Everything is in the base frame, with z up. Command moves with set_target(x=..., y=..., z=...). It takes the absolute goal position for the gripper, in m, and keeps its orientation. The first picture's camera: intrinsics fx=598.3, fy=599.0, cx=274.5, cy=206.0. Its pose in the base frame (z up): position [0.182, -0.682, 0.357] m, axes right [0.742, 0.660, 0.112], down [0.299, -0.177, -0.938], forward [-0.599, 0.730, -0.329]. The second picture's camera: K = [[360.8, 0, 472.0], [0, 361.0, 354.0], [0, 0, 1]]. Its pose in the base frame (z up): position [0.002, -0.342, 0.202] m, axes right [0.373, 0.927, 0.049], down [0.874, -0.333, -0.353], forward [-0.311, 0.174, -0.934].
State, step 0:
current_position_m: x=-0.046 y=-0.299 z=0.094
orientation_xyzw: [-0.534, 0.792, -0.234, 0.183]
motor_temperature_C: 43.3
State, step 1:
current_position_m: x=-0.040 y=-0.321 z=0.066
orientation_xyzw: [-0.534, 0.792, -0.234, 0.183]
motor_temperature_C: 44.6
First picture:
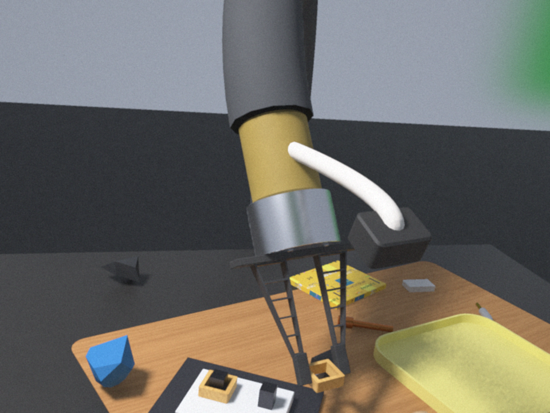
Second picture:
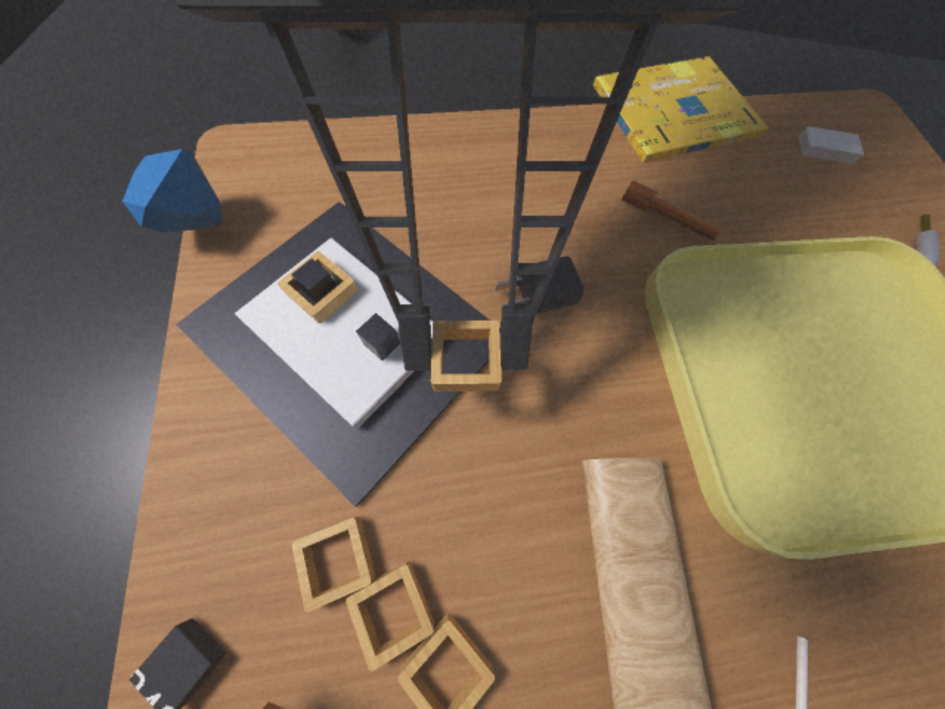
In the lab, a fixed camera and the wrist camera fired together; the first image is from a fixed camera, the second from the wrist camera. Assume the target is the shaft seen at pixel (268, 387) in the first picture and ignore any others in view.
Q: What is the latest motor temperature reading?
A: 44.6 C
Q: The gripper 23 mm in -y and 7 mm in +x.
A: set_target(x=-0.033, y=-0.344, z=0.066)
